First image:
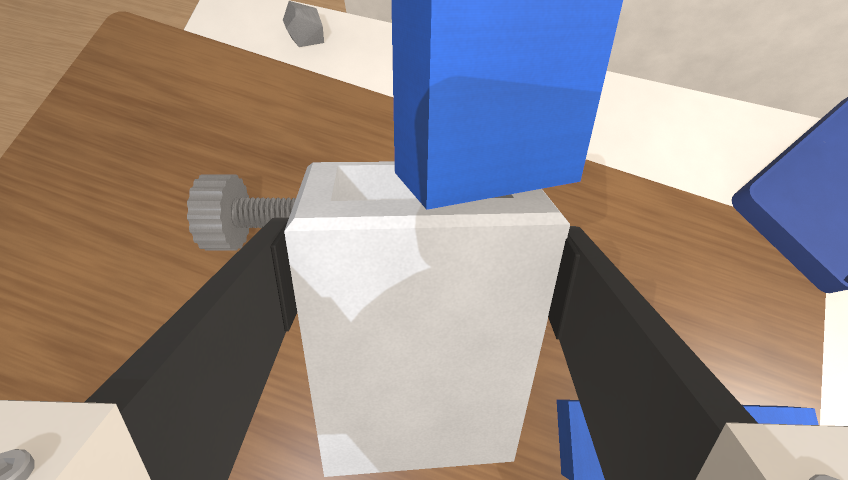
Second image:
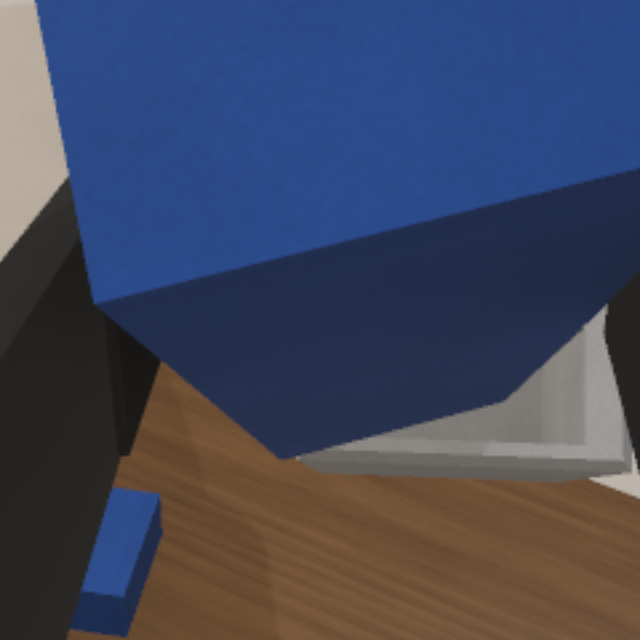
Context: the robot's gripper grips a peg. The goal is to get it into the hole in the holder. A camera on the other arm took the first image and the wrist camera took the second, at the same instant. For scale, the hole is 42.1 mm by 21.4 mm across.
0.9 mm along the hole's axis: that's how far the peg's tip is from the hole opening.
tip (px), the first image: [486, 177]
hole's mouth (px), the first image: [420, 180]
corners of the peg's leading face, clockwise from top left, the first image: [394, 172], [531, 152], [580, 181], [426, 209]
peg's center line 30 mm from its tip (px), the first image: [500, 48]
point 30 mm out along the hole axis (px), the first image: [423, 50]
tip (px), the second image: [379, 374]
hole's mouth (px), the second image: [470, 381]
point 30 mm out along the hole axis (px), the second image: [484, 361]
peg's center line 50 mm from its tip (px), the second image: [383, 327]
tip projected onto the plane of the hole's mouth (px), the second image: [379, 375]
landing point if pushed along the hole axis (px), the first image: [486, 180]

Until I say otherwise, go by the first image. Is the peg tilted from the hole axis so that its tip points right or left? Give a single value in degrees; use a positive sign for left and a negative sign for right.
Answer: 0

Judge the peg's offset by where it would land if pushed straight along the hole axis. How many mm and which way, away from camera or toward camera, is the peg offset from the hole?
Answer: 3 mm away from the camera.

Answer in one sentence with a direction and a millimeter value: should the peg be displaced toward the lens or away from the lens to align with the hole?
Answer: It should be displaced 3 mm toward the lens.

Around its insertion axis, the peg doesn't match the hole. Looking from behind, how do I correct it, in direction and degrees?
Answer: Clockwise by 17°

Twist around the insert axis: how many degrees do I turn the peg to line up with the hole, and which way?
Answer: 17°, clockwise

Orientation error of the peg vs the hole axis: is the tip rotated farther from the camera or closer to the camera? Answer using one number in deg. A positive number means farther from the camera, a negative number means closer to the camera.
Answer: +1

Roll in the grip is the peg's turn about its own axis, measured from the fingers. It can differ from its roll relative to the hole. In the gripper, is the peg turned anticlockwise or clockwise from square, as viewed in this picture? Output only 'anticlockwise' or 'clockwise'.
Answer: anticlockwise

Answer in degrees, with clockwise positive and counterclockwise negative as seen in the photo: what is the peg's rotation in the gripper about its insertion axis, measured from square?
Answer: -17°

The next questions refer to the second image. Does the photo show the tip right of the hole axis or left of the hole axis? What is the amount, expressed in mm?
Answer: left, 17 mm

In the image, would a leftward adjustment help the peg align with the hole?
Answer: No
